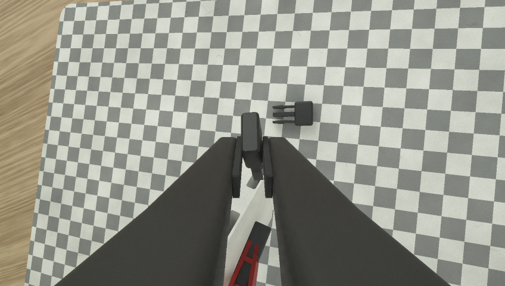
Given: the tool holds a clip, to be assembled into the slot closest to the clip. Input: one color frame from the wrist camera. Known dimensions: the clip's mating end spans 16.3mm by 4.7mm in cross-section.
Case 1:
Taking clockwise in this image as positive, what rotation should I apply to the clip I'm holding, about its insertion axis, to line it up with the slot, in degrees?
+26.3°

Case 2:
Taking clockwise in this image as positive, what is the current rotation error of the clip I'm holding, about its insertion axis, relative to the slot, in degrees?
-26.3°

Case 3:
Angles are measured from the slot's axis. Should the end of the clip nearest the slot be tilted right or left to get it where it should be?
left

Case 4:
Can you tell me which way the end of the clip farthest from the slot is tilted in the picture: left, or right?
Left

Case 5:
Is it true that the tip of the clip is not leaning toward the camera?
Yes

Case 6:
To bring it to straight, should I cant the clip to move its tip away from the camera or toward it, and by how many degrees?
Tip toward the camera, 12.5°

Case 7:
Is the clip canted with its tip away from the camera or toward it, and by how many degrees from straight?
Tip away from the camera, 12.5°

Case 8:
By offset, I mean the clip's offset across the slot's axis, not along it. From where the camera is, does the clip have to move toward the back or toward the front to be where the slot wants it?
back

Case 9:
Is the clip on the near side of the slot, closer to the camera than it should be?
Yes

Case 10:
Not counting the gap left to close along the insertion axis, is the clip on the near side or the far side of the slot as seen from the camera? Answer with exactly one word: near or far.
near
